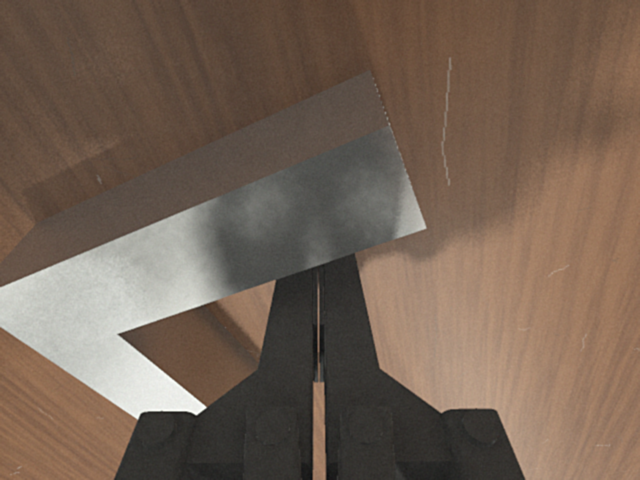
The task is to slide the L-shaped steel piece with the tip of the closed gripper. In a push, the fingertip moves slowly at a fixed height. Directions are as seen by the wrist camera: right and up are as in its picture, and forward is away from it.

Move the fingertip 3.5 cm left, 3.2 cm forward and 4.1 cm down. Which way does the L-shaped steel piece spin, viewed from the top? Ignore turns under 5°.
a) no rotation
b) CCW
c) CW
c

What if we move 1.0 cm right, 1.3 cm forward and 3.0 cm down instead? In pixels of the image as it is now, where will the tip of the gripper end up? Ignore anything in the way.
(355, 386)
